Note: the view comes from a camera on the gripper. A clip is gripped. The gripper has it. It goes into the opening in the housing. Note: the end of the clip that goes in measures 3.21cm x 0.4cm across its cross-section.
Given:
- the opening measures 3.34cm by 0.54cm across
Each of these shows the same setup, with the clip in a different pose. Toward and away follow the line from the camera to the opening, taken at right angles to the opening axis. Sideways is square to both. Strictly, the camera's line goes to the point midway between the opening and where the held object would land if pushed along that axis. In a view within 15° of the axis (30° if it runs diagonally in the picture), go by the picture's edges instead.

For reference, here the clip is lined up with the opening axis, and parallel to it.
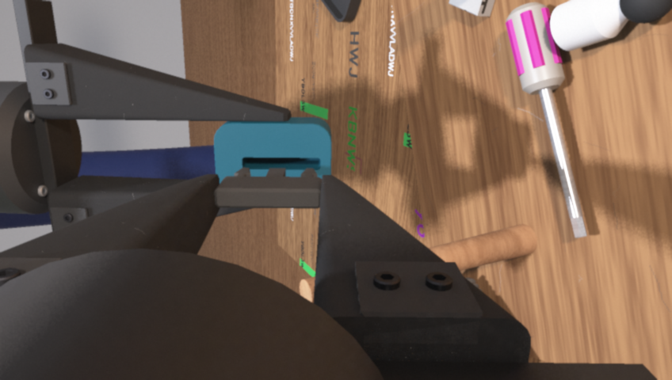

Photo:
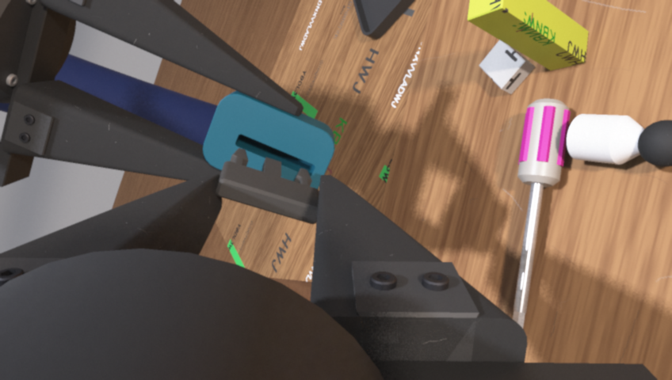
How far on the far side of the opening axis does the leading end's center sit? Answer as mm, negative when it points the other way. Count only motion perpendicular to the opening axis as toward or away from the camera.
+2.2
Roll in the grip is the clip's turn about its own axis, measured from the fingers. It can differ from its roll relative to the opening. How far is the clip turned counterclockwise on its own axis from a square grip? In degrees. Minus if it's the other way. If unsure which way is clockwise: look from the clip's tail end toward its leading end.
-21
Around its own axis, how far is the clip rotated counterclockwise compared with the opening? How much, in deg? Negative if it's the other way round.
+2
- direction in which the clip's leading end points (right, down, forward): [-0.07, -0.45, 0.89]

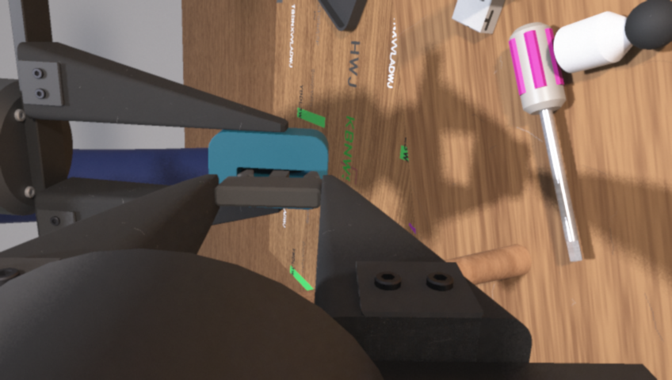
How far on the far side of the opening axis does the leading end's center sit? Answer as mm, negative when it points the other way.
-3.3
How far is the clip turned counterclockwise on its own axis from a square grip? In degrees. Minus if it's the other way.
0
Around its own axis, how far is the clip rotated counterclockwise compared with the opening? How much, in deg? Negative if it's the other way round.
+3
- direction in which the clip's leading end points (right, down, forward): [0.06, -0.26, 0.96]

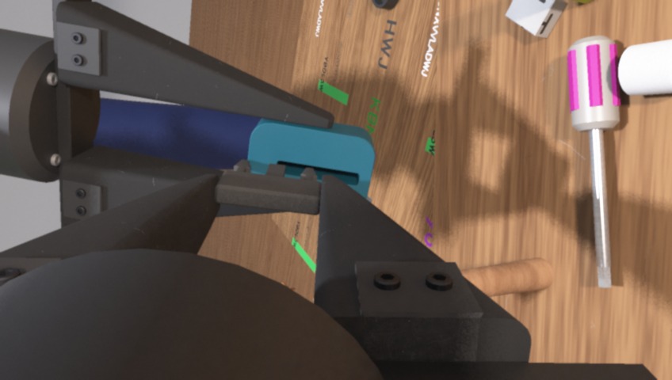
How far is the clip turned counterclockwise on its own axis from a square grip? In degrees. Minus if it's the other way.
-7
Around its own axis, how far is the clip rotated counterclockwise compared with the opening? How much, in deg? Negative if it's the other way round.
+2
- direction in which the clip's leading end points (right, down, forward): [0.00, -0.37, 0.93]

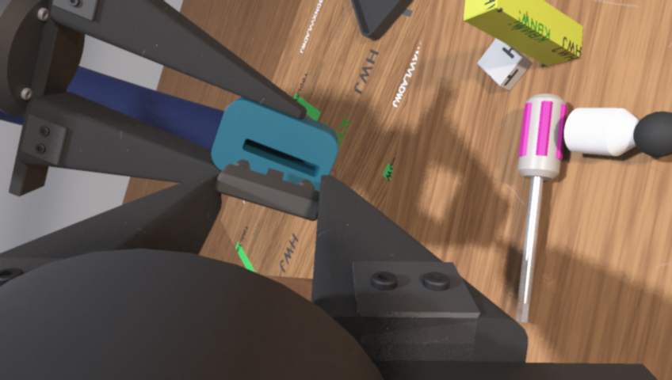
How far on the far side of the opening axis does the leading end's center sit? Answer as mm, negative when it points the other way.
+4.2
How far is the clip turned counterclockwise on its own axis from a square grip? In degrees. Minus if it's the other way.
-18
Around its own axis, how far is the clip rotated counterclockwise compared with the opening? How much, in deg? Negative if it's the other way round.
+3
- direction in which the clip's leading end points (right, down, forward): [-0.03, -0.27, 0.96]
